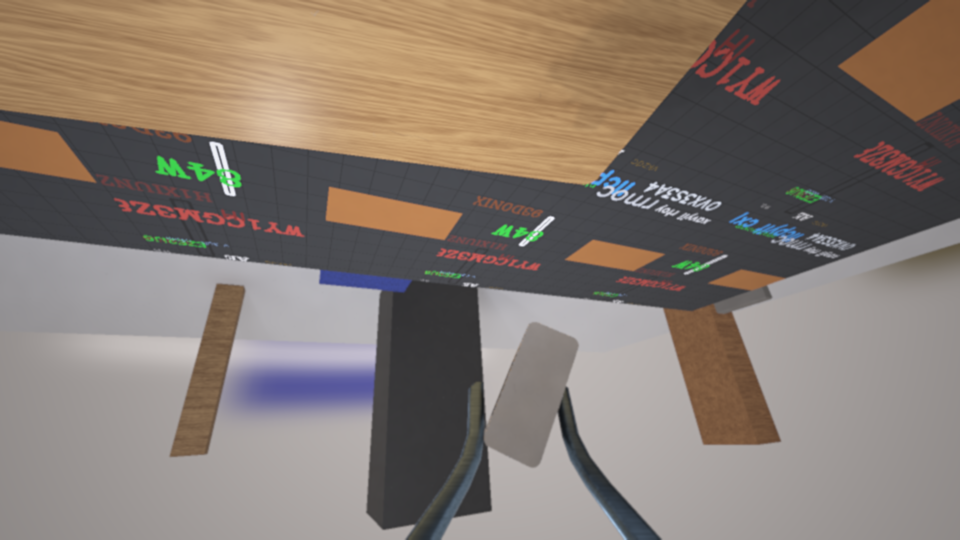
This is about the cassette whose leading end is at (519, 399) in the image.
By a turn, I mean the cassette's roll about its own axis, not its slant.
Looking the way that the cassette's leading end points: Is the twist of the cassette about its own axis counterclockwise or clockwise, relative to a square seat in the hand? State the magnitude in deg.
Clockwise, 24°

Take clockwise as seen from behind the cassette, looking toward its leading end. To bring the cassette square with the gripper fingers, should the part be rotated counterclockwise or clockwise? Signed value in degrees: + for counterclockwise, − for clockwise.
24

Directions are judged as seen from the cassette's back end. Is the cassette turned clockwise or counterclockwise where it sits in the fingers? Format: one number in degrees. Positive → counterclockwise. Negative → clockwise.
-24
